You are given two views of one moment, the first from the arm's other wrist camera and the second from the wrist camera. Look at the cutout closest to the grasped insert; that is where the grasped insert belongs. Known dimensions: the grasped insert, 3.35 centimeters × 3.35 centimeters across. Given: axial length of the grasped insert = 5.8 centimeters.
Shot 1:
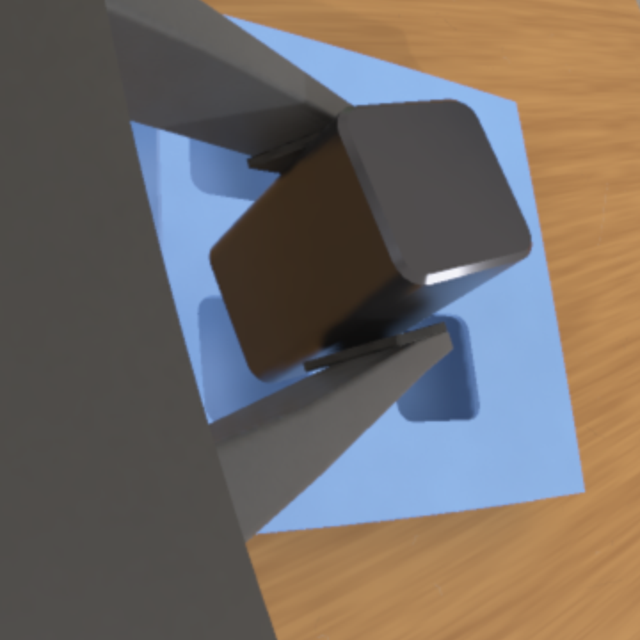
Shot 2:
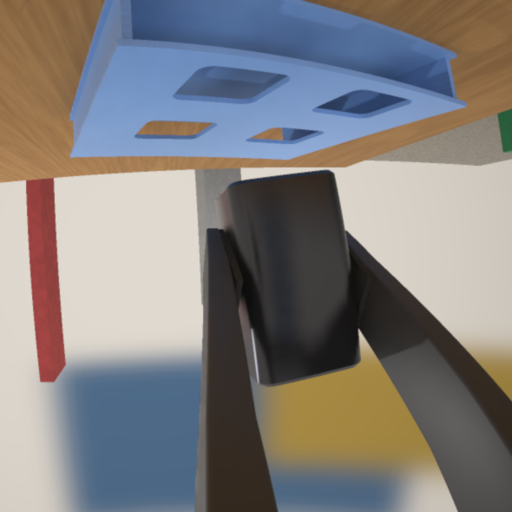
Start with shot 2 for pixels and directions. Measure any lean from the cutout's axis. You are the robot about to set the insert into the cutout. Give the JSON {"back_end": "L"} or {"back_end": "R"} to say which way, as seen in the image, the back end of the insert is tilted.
{"back_end": "R"}
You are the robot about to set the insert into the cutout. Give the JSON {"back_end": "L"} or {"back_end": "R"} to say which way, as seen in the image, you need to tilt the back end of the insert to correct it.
{"back_end": "L"}
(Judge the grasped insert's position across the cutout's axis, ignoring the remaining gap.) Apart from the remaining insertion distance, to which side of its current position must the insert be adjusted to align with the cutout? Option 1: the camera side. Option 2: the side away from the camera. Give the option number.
2
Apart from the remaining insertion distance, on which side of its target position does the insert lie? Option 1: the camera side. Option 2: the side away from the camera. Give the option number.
1
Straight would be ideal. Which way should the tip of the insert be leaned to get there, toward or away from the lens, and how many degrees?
Toward the lens, 2°
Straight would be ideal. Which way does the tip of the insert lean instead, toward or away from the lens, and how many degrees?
Away from the lens, 2°
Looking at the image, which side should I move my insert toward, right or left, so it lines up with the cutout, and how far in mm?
Left, 10.8 mm
